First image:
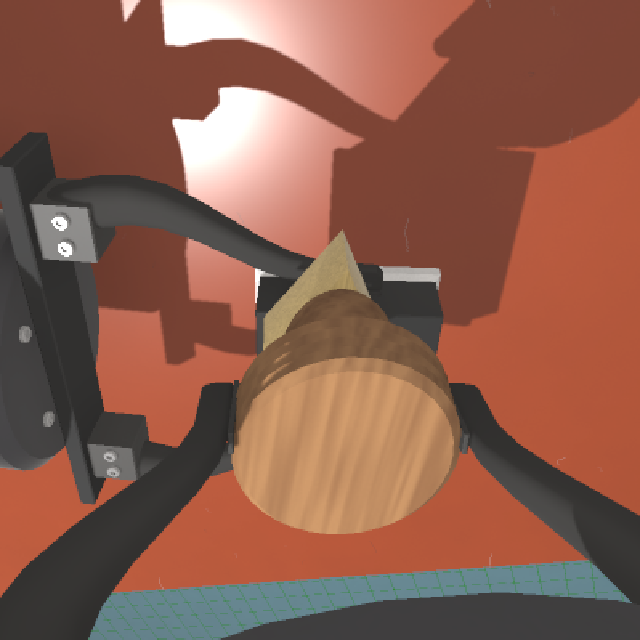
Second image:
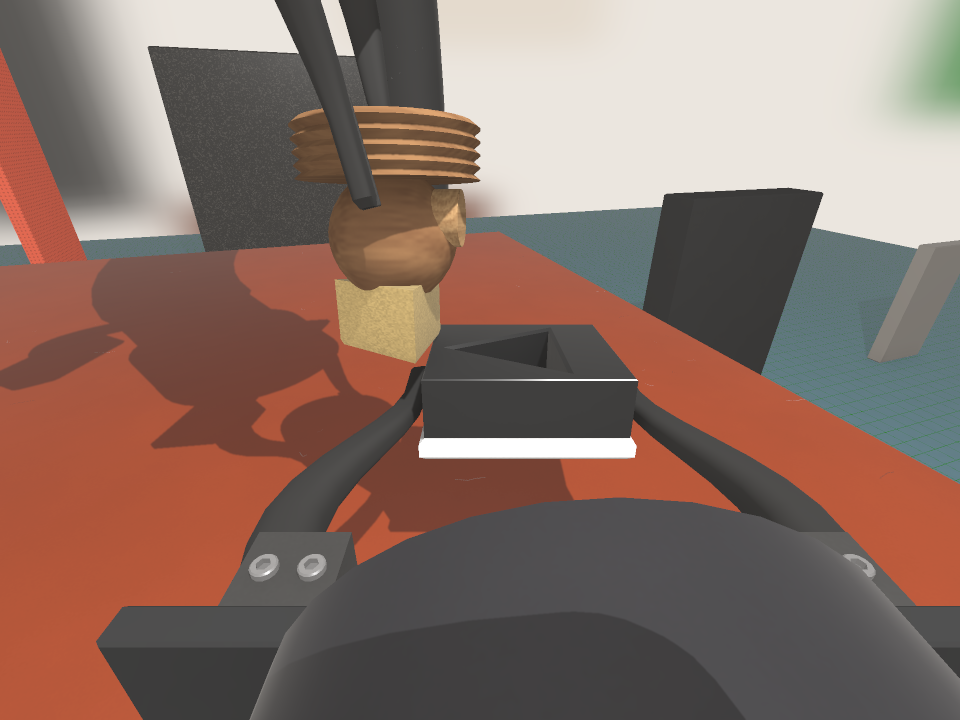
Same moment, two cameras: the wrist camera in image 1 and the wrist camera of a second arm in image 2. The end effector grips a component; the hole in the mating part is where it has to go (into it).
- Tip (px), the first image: (329, 291)
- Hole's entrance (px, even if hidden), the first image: (342, 394)
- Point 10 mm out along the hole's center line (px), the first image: (343, 417)
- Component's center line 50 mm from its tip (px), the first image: (342, 419)
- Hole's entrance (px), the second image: (521, 347)
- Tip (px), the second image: (399, 346)
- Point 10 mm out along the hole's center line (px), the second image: (522, 317)
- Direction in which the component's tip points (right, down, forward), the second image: [0.00, 0.95, 0.32]
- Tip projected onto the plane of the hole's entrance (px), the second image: (400, 353)
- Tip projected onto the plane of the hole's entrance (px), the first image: (329, 286)
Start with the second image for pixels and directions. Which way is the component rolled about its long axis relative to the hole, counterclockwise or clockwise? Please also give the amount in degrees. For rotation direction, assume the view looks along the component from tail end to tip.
Clockwise, 7°
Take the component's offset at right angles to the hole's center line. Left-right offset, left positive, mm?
38.7 mm
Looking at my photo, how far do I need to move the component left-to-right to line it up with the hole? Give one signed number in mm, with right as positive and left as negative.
+38.7 mm
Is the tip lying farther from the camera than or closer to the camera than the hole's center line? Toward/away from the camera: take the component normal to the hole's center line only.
Closer
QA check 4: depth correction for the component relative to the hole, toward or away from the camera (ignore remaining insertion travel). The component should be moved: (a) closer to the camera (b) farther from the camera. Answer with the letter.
b
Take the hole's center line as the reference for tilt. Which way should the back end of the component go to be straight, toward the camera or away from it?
Toward the camera, by 3°.
